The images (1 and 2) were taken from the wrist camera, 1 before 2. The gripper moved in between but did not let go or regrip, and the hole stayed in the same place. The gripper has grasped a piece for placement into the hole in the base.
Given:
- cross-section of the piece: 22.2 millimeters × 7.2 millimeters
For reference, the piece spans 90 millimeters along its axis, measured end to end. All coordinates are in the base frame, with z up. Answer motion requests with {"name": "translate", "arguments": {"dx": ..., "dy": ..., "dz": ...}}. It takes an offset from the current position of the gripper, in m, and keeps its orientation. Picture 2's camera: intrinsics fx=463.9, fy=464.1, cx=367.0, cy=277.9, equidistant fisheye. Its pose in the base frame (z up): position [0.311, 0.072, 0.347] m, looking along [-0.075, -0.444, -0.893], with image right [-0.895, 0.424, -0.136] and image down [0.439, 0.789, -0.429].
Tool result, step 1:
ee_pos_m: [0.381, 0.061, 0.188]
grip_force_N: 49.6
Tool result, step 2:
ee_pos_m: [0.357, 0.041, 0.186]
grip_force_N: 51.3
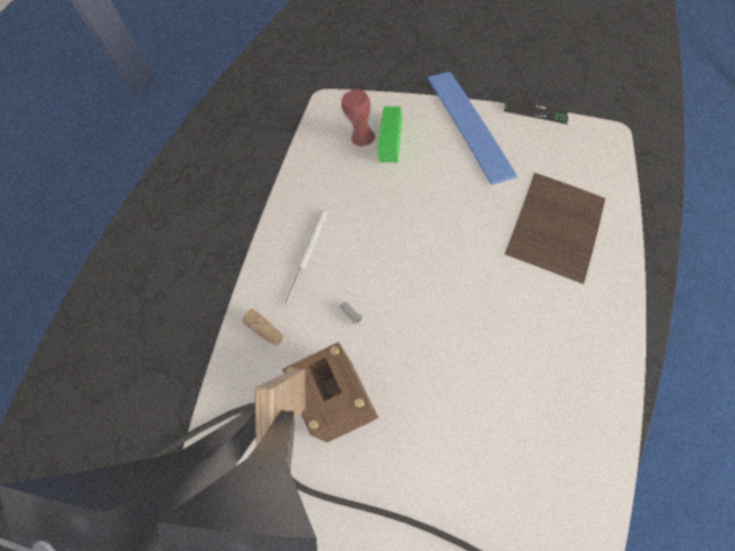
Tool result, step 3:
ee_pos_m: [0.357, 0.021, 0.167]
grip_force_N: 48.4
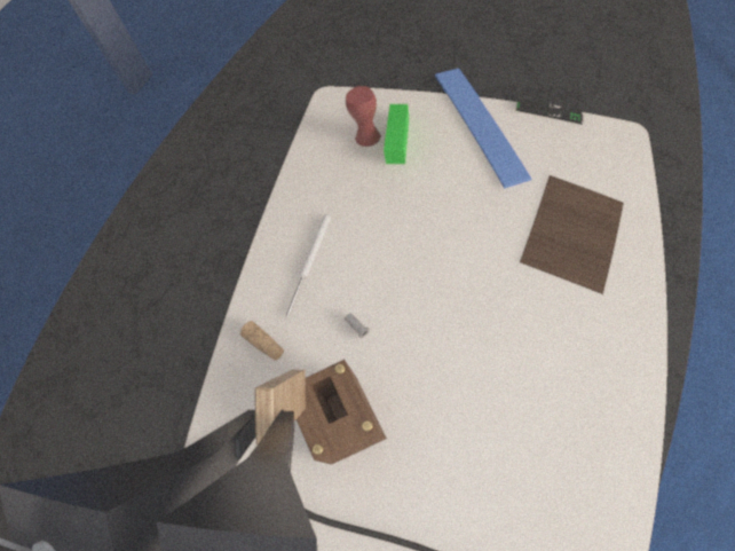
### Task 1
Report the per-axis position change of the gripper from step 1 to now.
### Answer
[-0.024, -0.040, -0.021]

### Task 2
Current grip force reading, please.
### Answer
48.4 N
